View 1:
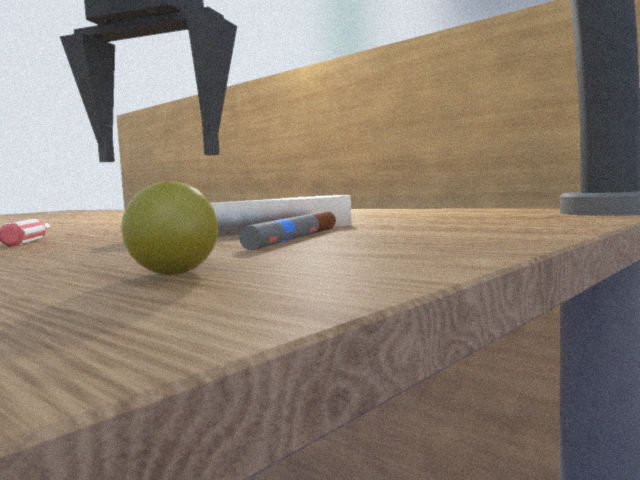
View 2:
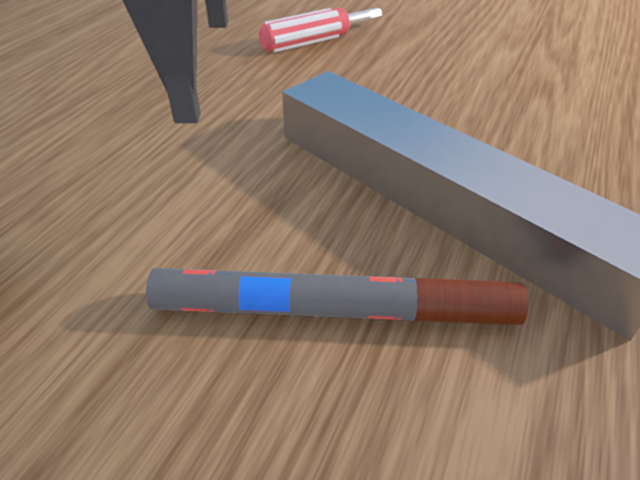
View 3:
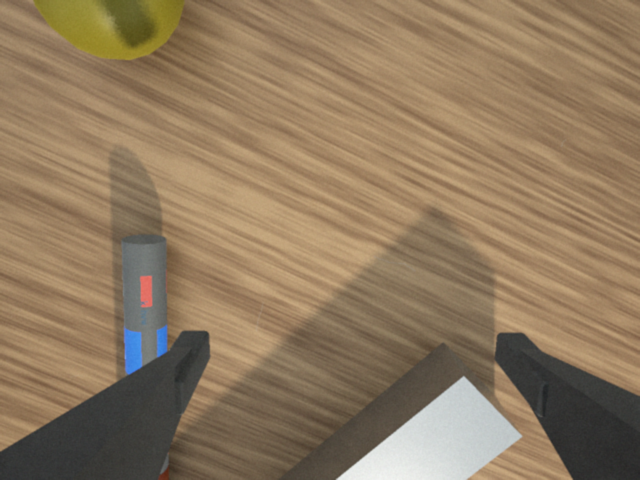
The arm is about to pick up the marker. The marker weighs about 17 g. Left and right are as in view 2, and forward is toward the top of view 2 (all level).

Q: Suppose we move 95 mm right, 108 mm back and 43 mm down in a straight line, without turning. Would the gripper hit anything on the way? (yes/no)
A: no
